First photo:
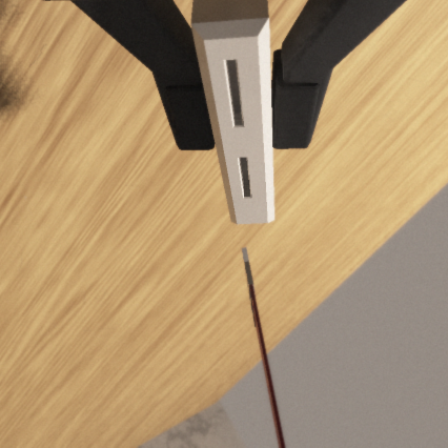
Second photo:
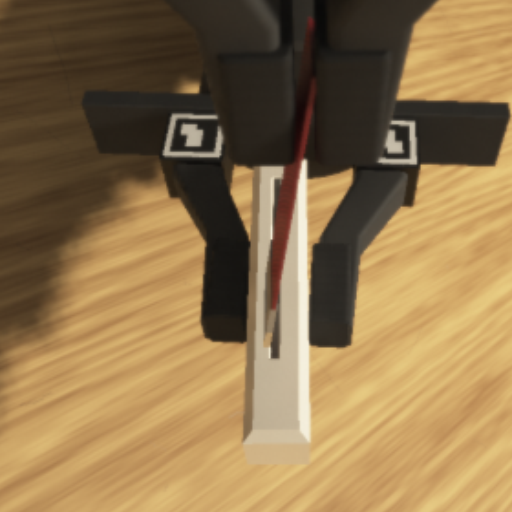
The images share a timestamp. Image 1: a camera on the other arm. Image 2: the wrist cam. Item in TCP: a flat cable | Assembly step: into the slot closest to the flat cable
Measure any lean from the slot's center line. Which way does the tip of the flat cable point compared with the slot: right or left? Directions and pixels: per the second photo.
Left
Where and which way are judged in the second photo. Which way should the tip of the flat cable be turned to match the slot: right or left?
Right
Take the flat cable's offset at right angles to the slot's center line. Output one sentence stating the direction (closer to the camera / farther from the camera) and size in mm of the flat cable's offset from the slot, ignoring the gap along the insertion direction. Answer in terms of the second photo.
The flat cable is 9 mm closer to the camera.
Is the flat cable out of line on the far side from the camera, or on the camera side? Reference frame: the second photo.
On the camera side, 9 mm.
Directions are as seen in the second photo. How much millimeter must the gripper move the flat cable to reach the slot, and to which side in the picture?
1 mm to the right
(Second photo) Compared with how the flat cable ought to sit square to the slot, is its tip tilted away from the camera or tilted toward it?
Toward it
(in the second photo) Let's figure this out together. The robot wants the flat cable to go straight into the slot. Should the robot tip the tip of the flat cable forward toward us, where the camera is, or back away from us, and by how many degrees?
Back away from us, 13.5 degrees.
